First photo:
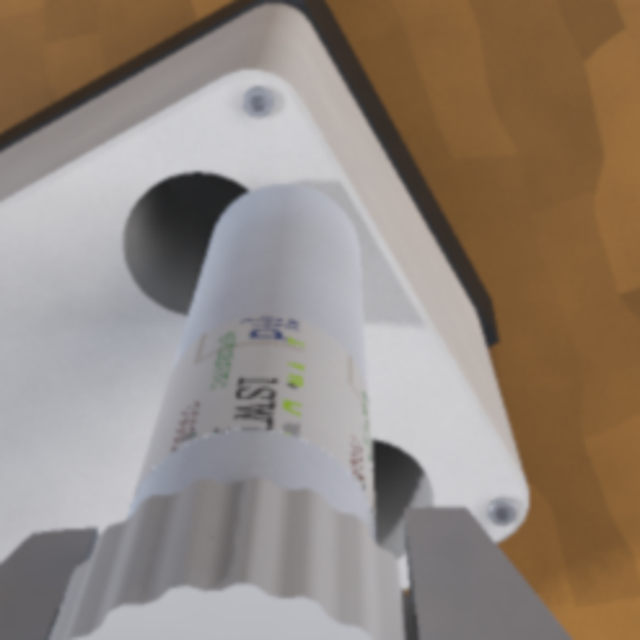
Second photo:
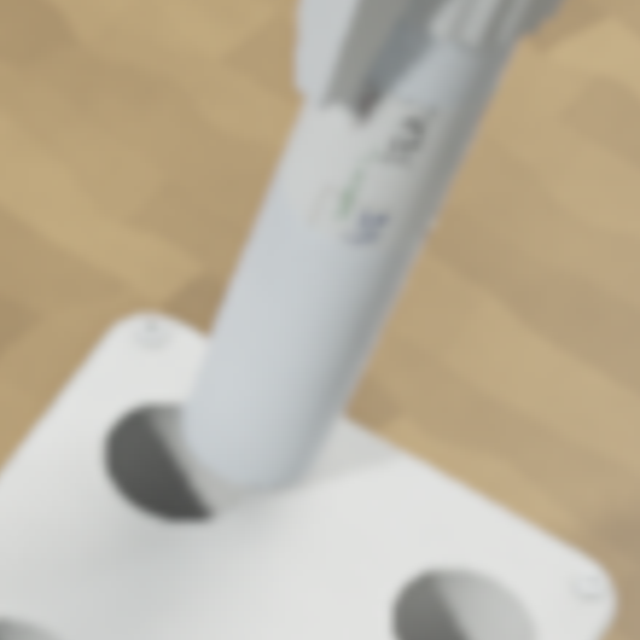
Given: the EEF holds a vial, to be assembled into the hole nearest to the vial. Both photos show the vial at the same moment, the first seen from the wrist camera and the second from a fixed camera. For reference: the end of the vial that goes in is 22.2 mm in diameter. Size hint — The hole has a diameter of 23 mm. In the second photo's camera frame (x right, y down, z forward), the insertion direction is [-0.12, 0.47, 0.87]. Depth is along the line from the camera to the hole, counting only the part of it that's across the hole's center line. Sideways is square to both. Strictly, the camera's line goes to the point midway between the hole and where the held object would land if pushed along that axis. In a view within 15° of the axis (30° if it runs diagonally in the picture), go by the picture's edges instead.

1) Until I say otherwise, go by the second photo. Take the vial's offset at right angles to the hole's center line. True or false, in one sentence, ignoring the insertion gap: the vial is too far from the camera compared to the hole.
True, it is too far from the camera.
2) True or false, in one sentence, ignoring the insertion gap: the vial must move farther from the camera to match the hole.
False, it must not move farther from the camera.
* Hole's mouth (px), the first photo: [199, 245]
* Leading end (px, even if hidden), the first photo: [285, 253]
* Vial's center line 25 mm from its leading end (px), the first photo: [278, 312]
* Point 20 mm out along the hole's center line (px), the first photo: [185, 290]
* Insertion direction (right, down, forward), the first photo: [-0.03, -0.25, 0.97]
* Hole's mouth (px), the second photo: [175, 461]
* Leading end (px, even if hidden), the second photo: [252, 431]
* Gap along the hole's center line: 1.9 mm
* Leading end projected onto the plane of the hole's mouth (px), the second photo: [248, 438]
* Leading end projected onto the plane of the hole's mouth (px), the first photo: [285, 249]
